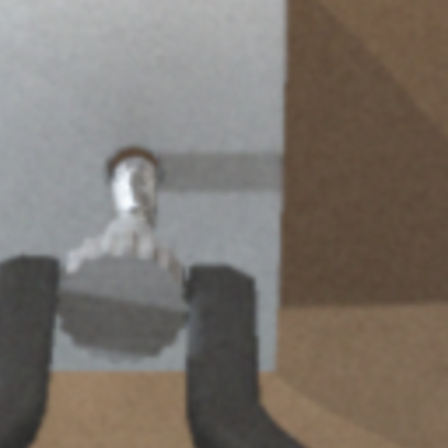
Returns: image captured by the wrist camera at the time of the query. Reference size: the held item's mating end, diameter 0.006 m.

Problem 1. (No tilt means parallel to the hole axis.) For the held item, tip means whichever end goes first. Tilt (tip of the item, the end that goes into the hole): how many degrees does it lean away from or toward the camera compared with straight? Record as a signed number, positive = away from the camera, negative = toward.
3°
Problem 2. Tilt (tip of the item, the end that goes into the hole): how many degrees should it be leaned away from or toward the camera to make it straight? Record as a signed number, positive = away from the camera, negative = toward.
-3°
